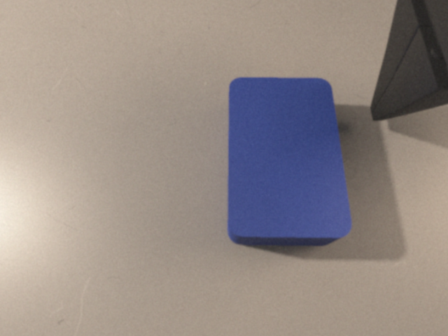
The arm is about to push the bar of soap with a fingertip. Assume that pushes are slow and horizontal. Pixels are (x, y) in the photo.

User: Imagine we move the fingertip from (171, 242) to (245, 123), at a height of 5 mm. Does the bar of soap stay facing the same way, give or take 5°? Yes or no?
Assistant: No
